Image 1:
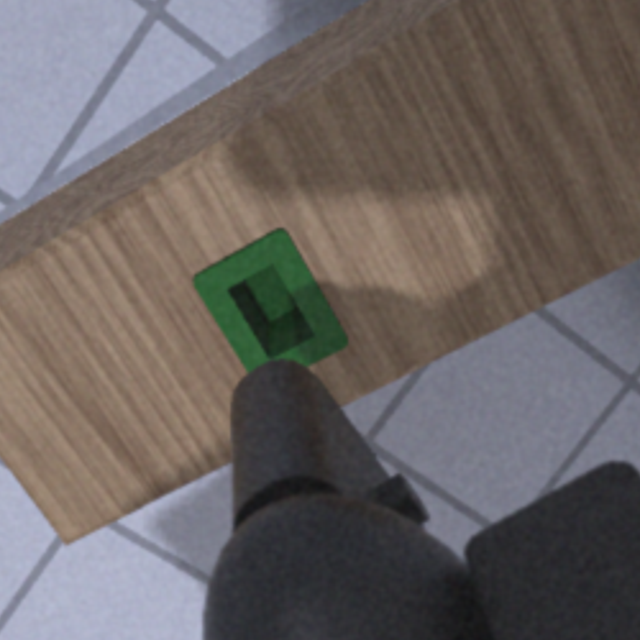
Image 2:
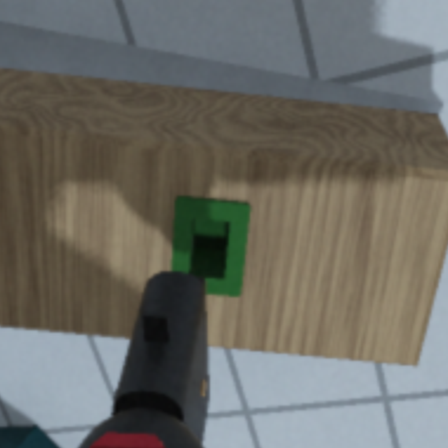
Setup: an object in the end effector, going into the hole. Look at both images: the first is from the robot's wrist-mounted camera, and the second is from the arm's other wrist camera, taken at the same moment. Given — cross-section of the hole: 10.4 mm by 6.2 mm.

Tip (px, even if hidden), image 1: [319, 423]
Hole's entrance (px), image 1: [271, 312]
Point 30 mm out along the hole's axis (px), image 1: [285, 429]
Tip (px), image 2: [188, 299]
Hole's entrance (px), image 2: [209, 249]
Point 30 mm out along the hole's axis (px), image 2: [200, 338]
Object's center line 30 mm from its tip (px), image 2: [160, 434]
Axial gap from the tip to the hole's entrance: 25 mm
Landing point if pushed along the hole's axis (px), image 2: [197, 228]
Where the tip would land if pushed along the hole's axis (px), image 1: [301, 327]
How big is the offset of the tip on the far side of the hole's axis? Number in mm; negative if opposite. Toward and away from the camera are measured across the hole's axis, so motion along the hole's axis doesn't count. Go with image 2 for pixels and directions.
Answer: -3
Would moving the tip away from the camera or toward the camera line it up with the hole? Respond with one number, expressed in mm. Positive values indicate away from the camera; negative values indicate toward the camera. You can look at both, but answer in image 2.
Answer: 3
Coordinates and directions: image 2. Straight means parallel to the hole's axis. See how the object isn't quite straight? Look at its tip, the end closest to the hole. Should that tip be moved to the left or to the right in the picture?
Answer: Left
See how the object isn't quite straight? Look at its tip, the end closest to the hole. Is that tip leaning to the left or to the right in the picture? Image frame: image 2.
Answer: Right
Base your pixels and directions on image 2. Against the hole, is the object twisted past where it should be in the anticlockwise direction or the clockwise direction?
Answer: anticlockwise
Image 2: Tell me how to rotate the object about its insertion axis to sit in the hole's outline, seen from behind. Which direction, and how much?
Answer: Clockwise, 6.0 degrees
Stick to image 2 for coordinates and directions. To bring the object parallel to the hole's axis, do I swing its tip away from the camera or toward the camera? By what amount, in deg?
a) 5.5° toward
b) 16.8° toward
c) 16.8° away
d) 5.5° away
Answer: d
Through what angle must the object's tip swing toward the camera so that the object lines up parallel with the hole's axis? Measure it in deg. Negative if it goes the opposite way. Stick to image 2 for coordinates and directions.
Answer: -5.5
